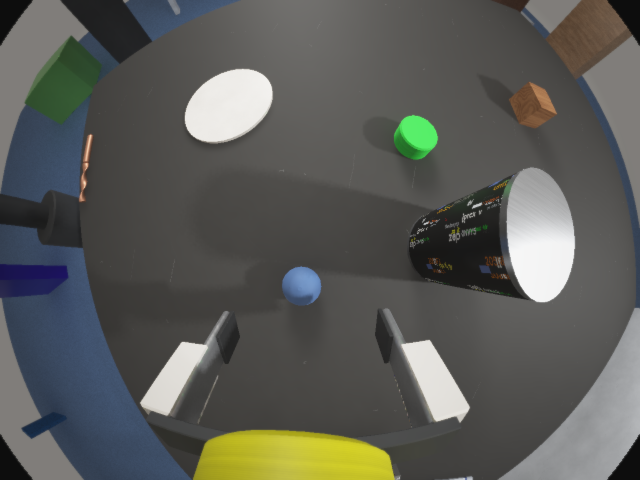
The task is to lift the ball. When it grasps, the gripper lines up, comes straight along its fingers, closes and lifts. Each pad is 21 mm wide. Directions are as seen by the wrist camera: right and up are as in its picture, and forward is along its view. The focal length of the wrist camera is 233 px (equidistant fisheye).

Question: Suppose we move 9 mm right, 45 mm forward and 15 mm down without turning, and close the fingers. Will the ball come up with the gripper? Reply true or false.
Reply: false
